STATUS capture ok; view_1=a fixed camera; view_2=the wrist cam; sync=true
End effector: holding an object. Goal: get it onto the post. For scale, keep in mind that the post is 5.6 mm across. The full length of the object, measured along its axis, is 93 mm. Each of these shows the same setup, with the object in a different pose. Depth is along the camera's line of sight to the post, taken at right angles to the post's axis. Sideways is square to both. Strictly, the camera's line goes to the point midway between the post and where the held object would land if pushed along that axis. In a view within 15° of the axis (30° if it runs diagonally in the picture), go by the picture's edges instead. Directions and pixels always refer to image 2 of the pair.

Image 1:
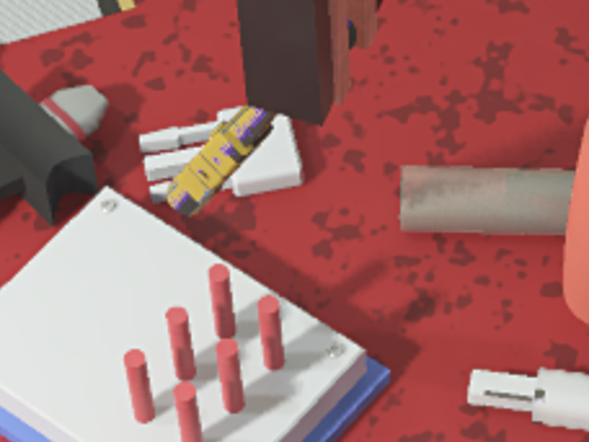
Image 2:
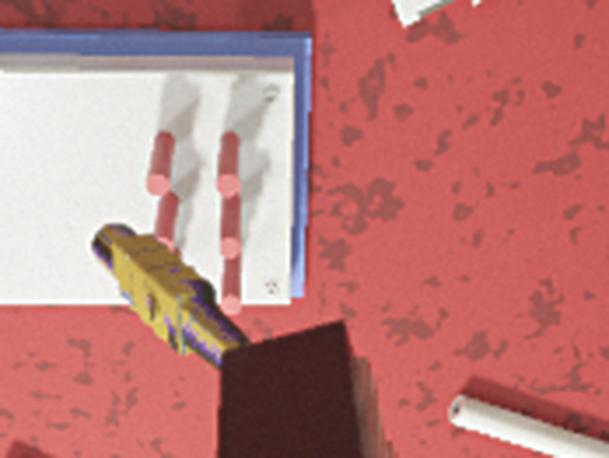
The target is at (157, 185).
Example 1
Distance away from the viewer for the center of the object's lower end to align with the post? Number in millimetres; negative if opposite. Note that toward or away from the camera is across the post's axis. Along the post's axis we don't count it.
-2.7

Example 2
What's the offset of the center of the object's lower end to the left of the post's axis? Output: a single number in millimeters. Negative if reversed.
6.6

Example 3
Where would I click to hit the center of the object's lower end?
(113, 244)

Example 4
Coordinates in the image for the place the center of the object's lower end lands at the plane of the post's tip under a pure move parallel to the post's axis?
(126, 188)

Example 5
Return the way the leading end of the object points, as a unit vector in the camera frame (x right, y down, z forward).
[-0.51, -0.48, 0.72]

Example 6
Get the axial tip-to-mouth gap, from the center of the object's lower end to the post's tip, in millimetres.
26.6 mm

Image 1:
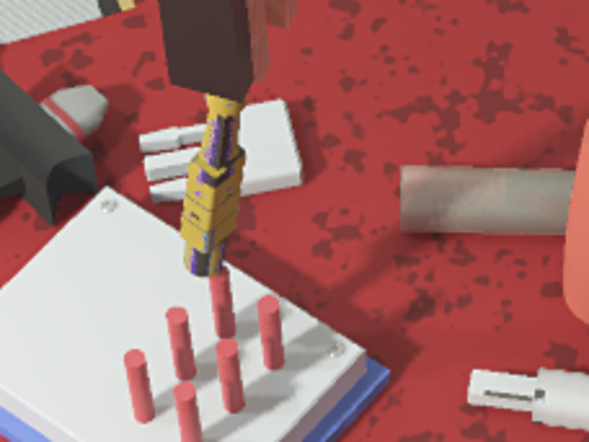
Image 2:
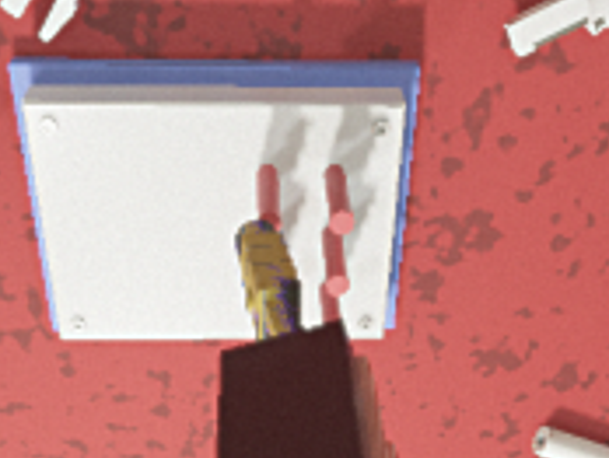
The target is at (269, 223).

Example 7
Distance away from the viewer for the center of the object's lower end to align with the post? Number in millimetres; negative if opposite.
-2.0

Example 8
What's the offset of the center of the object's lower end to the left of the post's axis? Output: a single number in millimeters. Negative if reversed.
2.9

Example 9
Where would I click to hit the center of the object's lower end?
(256, 240)

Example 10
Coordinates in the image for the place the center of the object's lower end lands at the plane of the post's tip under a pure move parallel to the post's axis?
(256, 231)

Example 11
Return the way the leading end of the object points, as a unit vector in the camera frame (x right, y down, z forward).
[-0.15, -0.52, 0.84]

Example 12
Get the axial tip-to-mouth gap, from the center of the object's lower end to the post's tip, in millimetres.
4.2 mm

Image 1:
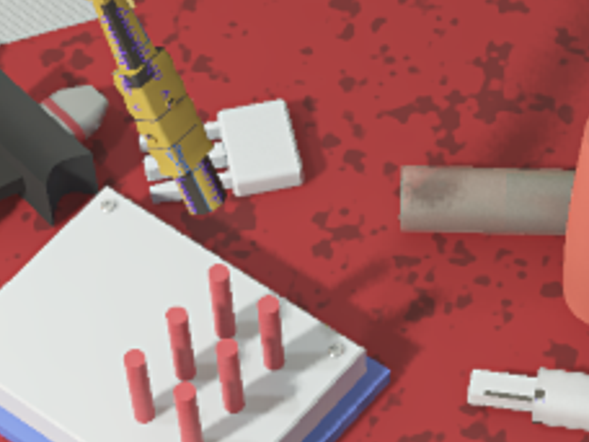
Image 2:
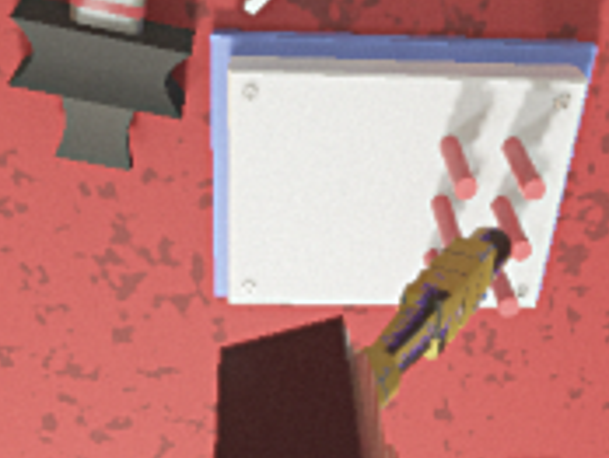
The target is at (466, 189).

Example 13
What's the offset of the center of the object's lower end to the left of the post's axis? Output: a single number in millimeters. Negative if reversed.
0.2

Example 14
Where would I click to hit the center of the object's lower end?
(489, 247)

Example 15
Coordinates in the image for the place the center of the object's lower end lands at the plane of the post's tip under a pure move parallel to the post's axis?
(466, 189)

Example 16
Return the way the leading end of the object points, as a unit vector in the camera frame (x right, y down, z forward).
[0.47, -0.48, 0.74]

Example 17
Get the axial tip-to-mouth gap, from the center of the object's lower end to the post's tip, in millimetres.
28.3 mm

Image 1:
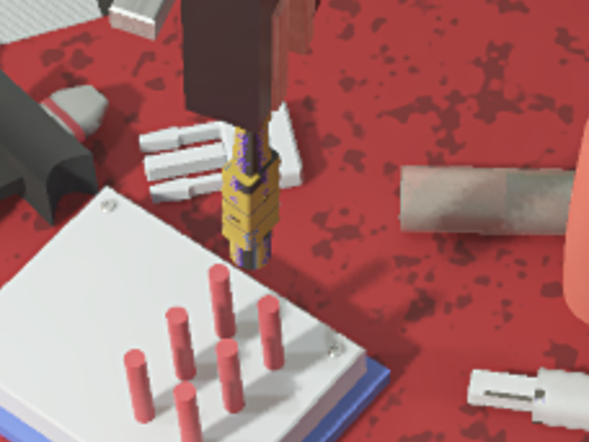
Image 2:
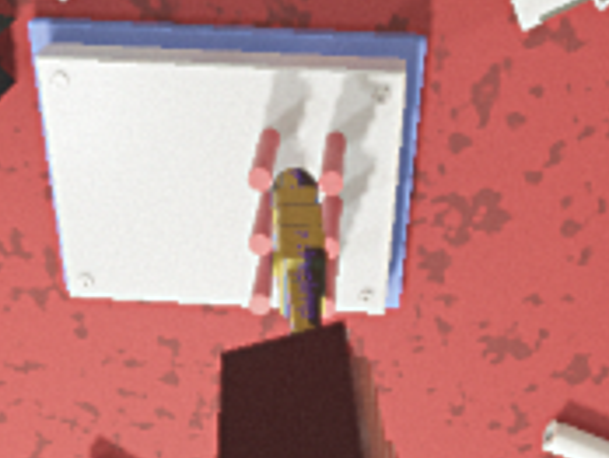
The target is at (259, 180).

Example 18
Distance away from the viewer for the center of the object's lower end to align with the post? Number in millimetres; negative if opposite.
5.0

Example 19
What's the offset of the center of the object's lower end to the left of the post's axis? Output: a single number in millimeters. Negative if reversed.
-8.1

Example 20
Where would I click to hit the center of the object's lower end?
(294, 189)

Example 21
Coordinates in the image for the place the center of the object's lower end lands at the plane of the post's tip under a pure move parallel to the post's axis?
(298, 167)

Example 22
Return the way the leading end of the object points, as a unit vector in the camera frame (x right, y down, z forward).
[-0.04, -0.63, 0.77]

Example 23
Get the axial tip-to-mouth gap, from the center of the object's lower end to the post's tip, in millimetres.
11.8 mm

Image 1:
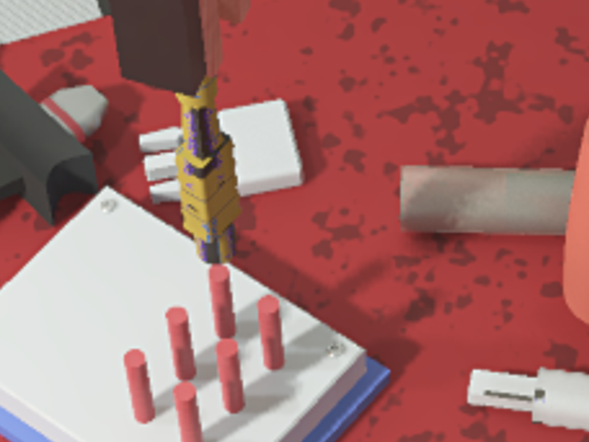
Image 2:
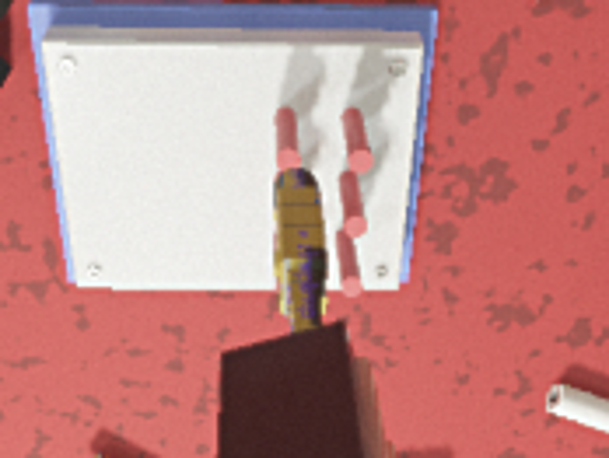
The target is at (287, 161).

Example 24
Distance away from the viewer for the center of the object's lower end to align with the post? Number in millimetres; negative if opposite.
-1.1

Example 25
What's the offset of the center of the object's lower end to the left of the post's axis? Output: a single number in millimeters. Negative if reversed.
-1.4

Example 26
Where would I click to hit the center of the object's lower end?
(296, 188)

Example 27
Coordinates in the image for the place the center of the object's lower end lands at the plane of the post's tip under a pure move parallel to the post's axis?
(294, 165)

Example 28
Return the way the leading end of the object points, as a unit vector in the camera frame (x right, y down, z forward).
[-0.04, -0.63, 0.77]

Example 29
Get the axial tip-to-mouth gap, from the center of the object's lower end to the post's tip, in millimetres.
11.9 mm
